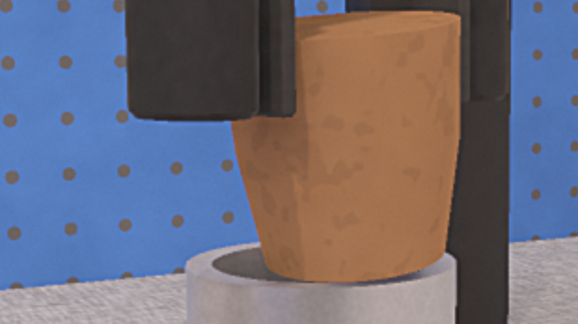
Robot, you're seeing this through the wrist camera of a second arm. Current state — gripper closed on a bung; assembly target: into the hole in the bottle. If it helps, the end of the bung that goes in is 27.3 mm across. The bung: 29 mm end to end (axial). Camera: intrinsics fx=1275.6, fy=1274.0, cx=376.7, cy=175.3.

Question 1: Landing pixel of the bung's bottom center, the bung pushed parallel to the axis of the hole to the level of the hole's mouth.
(355, 266)
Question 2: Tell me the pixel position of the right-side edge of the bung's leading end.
(444, 248)
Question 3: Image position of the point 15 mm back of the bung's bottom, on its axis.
(346, 136)
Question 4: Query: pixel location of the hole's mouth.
(321, 261)
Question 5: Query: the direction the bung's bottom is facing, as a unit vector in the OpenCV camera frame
[0.06, 0.97, 0.22]
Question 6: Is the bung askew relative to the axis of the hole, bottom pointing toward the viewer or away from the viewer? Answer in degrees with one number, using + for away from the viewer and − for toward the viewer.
6
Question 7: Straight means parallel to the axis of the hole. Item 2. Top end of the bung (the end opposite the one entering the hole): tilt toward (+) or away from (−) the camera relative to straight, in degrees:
6°
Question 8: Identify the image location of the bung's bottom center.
(355, 254)
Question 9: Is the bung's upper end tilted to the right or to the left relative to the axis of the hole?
Left
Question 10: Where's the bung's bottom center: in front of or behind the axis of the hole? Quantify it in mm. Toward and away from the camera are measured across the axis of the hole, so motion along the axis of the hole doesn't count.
4 mm in front
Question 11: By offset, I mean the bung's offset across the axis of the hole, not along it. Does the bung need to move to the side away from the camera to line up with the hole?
Yes
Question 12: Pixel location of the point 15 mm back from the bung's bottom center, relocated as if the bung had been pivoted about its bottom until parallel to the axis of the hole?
(354, 134)
